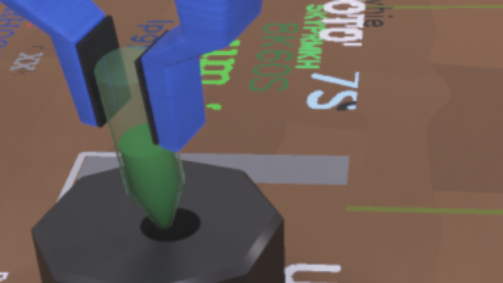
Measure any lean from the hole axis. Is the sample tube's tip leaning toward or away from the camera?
It's leaning away from the camera.
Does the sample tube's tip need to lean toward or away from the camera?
It needs to lean toward the camera.
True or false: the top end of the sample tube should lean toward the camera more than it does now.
False
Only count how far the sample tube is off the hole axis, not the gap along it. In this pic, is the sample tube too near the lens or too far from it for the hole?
Too near
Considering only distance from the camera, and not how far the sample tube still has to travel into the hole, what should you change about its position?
Move it farther from the camera
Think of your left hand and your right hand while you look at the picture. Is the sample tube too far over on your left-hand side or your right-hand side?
It's too far over on the left-hand side.
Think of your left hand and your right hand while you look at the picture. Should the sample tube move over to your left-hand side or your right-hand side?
It should move over to the right-hand side.
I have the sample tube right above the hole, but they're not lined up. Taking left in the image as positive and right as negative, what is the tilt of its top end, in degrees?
5.2°
